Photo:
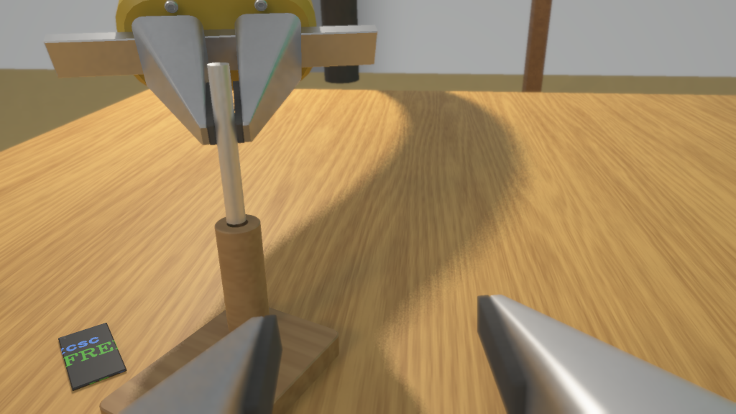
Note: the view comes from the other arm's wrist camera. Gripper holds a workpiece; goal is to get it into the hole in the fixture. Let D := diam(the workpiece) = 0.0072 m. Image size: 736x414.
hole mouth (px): (237, 222)
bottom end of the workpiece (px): (236, 220)
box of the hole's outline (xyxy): [226, 218, 248, 227]
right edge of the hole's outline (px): (248, 221)
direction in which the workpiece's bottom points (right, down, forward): [0.01, 0.92, 0.40]
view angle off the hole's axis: 65°
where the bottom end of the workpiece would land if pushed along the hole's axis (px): (236, 222)
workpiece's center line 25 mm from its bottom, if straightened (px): (228, 157)
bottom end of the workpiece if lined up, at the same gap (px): (237, 220)
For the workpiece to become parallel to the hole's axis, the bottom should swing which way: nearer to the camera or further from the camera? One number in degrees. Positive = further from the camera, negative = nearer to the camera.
0
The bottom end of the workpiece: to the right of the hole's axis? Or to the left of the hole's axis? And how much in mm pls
0.3 mm left
